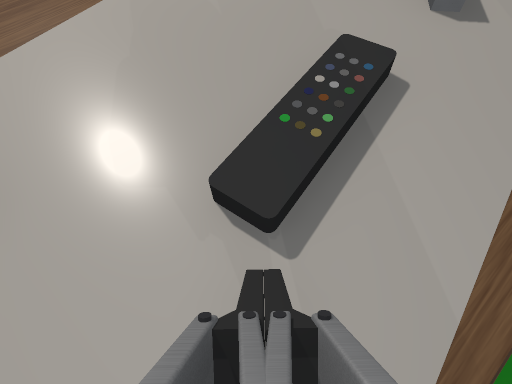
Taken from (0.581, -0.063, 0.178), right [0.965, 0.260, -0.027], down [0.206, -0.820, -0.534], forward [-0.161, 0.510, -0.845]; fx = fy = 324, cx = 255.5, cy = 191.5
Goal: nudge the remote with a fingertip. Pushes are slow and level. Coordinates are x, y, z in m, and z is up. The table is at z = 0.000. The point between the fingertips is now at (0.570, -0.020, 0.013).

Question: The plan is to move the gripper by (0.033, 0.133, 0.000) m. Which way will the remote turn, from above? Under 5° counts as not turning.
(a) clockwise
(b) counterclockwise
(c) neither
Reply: c

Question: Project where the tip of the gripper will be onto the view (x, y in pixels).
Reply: (357, 117)

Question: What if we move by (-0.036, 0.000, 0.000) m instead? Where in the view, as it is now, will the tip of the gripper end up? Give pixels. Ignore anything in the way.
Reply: (197, 274)

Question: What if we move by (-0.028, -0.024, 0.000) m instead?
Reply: (194, 325)

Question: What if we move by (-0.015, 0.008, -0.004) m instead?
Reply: (239, 272)

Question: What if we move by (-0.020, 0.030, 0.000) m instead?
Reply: (242, 231)

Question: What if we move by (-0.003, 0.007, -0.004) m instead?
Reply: (261, 280)
